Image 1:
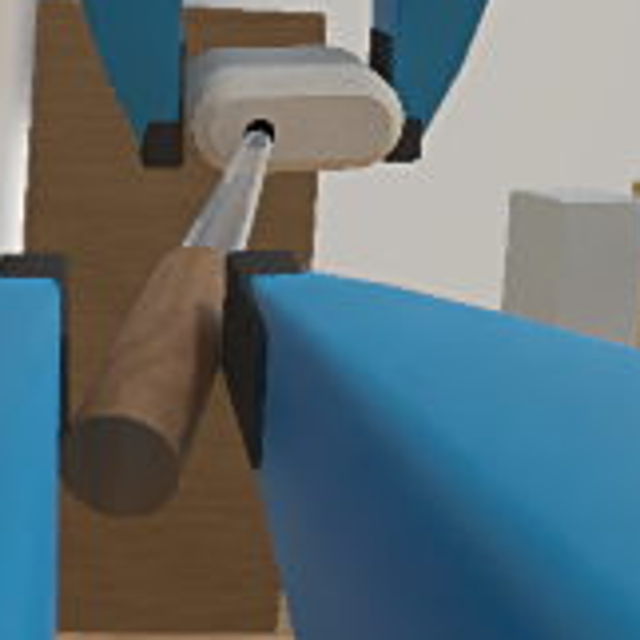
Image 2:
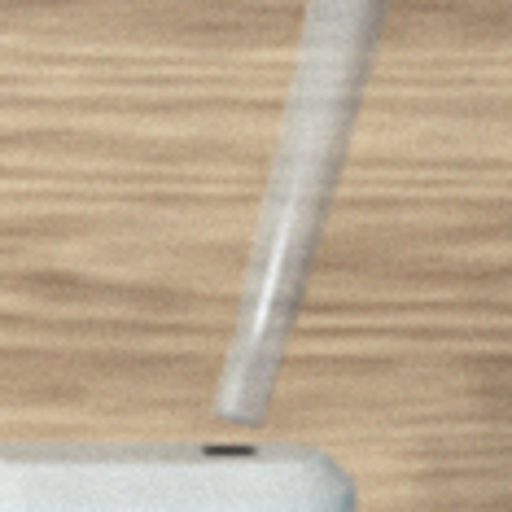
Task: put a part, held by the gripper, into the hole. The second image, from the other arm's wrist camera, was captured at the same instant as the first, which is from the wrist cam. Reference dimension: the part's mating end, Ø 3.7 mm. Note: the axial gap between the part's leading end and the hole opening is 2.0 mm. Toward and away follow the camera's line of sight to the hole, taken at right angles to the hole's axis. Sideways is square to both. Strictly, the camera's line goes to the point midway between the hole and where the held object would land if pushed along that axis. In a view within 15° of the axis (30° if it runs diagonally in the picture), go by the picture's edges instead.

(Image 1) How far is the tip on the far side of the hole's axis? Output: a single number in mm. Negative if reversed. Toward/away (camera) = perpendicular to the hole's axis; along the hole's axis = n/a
+0.4
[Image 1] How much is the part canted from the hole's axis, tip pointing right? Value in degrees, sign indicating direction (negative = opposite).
+14
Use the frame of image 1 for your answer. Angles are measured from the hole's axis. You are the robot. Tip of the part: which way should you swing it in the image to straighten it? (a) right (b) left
b
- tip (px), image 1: (257, 144)
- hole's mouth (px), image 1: (259, 134)
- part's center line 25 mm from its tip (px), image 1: (231, 208)
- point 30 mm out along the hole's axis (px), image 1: (301, 208)
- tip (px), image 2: (236, 419)
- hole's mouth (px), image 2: (229, 450)
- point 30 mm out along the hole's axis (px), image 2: (232, 15)
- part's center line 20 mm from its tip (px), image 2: (313, 142)
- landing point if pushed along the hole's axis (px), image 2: (236, 448)
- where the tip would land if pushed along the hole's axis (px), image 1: (255, 140)
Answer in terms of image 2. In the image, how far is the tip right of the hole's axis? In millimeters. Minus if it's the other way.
+0.5
